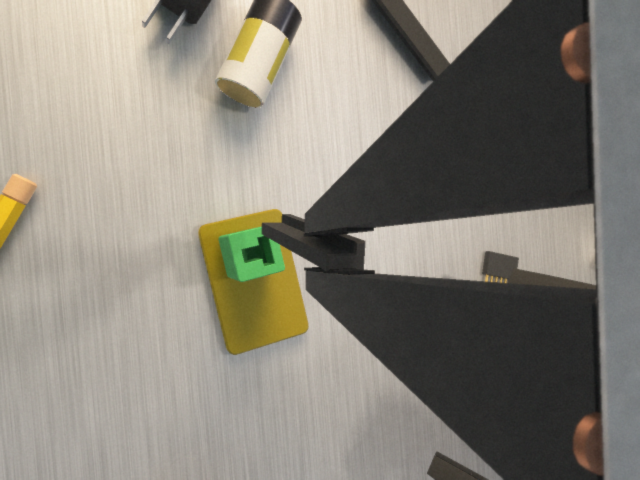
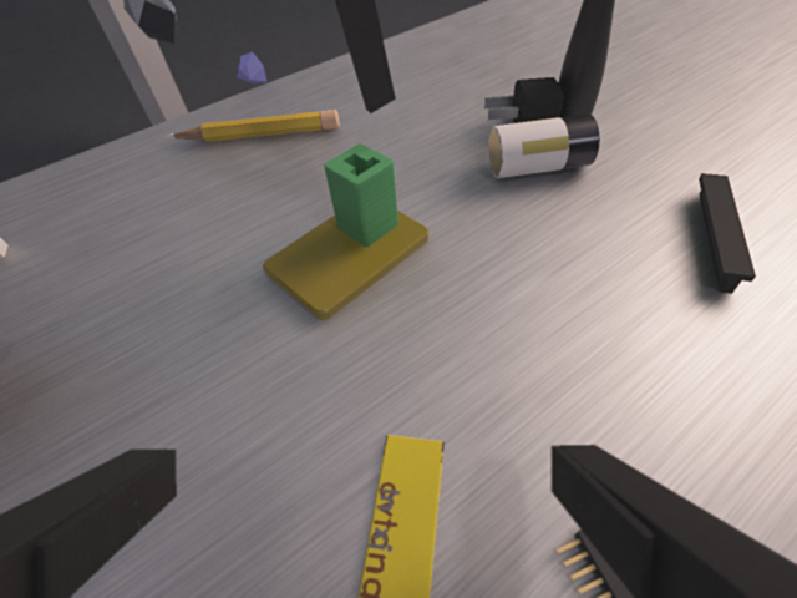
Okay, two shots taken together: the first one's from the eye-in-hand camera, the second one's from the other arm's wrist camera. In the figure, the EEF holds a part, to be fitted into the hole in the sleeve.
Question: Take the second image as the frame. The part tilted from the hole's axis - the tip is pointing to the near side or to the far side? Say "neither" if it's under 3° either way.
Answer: Far side
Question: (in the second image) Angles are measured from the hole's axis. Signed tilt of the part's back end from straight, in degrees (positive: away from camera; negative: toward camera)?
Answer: -8°
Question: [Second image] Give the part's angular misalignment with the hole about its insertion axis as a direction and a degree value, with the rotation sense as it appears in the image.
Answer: clockwise 13 deg
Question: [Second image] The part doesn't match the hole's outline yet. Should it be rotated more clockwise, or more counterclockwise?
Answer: It should be rotated more counterclockwise.
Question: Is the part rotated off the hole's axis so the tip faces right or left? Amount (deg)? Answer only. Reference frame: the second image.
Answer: 8° right
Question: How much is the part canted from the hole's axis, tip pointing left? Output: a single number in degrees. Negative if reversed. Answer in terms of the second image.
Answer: -8
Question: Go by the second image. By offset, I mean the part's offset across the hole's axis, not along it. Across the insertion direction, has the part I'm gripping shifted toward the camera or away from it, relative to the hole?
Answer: It has shifted away from the camera.
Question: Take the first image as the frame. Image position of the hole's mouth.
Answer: (257, 253)
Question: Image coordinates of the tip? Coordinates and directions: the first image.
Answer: (275, 228)
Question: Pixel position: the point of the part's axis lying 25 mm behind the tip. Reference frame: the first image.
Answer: (296, 238)
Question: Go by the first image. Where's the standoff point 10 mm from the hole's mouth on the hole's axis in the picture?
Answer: (262, 253)
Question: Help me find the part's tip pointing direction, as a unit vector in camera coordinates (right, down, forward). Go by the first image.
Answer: [-0.37, -0.16, 0.91]
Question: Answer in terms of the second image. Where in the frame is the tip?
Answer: (375, 100)
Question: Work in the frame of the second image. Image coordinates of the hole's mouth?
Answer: (358, 162)
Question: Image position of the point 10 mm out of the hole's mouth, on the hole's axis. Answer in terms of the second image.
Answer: (354, 141)
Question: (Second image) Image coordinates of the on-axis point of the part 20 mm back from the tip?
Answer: (362, 50)
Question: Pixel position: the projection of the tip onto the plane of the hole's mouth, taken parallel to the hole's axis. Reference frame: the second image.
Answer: (381, 156)
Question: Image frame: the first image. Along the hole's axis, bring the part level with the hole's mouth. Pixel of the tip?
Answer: (262, 230)
